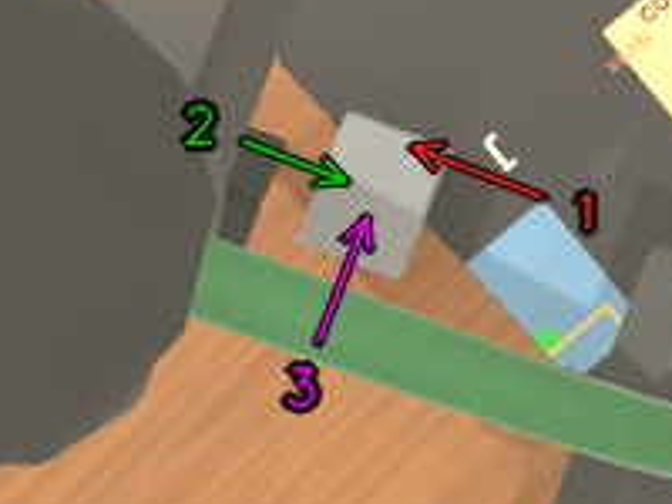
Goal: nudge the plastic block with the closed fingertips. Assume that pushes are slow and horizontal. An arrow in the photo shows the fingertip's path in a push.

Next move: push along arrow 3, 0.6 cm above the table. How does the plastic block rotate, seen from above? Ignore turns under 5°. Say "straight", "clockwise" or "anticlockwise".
straight
